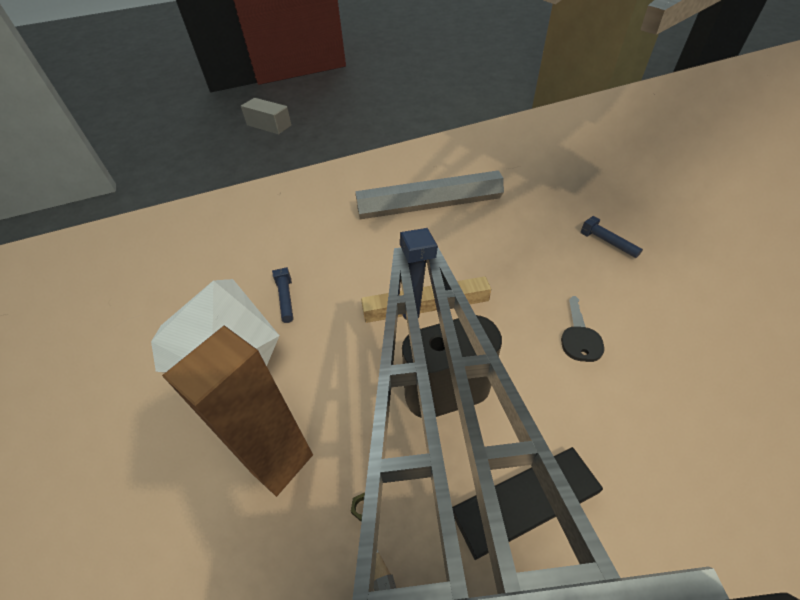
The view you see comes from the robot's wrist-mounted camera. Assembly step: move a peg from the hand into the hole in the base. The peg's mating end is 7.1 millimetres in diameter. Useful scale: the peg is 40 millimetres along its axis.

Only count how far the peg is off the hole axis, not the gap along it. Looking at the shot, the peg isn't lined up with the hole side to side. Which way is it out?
Left

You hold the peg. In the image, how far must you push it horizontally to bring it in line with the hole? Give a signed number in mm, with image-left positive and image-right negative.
-12.1 mm

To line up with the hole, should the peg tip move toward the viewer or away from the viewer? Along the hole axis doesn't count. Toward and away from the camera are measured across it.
away

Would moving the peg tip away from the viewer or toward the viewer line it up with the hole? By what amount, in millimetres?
away, 1.0 mm

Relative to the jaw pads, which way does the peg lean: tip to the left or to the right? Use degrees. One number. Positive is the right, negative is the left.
-5

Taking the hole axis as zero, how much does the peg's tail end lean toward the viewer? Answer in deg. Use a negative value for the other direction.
-2

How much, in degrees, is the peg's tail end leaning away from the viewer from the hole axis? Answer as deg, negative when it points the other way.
+2

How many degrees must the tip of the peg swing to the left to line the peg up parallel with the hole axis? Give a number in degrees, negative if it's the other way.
-5

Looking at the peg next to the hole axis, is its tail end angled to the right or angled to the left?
right

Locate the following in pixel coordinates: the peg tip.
[411, 314]

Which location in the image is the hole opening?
[438, 342]

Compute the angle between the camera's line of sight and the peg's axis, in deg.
41°

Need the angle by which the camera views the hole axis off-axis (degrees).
35°

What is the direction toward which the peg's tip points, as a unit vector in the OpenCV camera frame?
[-0.04, 0.67, 0.74]

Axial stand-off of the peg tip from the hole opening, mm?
21.4 mm

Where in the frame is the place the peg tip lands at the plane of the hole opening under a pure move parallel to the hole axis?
[411, 344]

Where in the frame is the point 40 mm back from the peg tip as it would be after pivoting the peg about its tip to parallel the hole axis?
[408, 241]

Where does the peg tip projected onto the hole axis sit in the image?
[440, 313]
